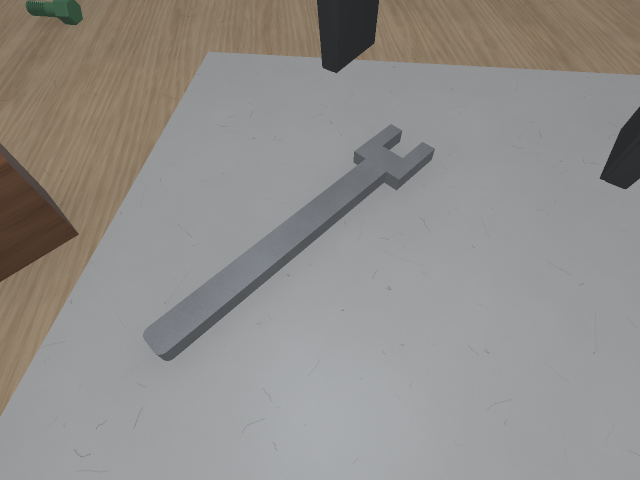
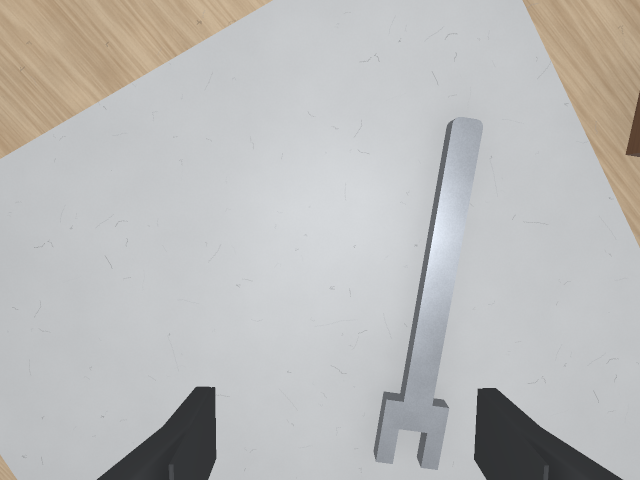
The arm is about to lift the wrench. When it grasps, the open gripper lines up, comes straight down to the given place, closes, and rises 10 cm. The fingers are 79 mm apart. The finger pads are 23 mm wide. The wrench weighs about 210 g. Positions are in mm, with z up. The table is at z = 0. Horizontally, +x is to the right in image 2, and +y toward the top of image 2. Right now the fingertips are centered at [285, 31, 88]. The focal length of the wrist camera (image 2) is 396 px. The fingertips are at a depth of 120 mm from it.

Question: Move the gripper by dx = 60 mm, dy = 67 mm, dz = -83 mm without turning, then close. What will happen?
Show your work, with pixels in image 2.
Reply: Open fingertips: [374, 201] and [532, 203]
Their height above the table: 5 mm
Way in: clear.
The fingers overlap it by 4 mm from their tips.
Width at the pads: 17 mm
Once gripped, the pads press on it head-on.
Weight: about 210 g
Center of mass: [431, 313], 57 mm horizontally from the middle of where it's gripped
The pads can hold that.
Answer: It's held firmly, and lifts cleanly.
